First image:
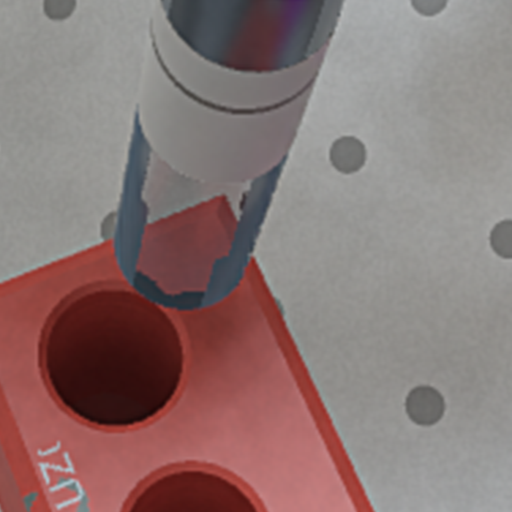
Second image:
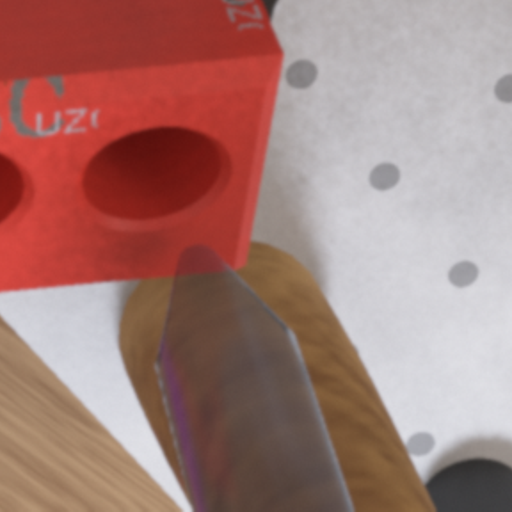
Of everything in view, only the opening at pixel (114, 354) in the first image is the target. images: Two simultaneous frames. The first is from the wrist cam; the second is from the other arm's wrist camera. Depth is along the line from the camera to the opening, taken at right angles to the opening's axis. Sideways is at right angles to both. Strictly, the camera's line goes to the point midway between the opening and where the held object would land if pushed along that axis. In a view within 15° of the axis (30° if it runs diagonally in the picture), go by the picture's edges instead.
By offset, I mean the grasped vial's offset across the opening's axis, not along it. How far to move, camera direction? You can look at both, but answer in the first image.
8.2 mm toward the camera.
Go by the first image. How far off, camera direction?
8.2 mm too far from the camera.
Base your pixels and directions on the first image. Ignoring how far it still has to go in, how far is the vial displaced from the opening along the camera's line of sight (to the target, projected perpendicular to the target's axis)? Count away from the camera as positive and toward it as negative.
+8.2 mm
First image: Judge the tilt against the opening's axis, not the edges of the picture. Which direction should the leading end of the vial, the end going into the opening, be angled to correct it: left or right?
right
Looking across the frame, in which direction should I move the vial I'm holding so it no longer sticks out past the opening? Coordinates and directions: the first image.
To the left.
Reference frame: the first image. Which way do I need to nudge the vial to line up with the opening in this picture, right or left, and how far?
Left, 5.4 mm
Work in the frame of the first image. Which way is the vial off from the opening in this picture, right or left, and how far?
Right, 5.4 mm
